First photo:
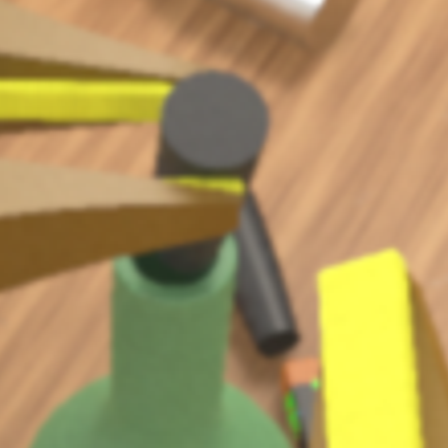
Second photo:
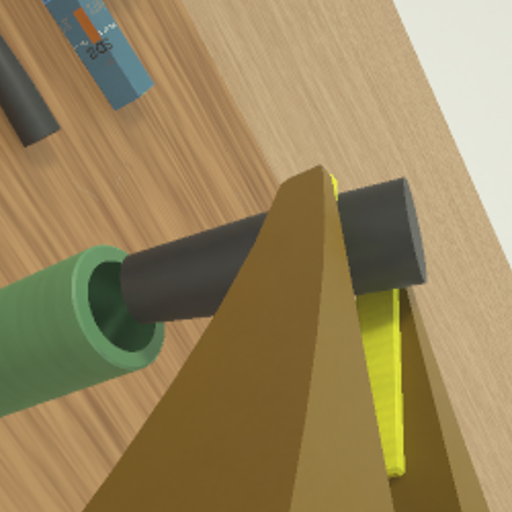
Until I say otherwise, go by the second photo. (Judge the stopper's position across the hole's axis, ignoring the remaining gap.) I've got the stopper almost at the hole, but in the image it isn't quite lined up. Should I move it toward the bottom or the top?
bottom

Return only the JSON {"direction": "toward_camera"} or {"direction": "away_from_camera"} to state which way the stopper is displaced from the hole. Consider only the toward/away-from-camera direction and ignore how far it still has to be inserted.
{"direction": "away_from_camera"}

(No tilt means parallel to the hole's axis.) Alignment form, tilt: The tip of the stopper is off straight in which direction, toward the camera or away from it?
The tip is off straight by 12° toward the camera.

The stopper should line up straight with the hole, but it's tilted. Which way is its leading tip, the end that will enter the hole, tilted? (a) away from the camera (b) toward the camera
b

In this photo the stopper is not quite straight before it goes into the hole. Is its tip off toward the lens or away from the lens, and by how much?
Toward the lens, 12°

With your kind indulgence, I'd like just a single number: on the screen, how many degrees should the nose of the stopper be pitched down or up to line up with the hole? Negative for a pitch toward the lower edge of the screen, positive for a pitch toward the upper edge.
-9°

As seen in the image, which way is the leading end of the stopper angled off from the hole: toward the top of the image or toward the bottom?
top
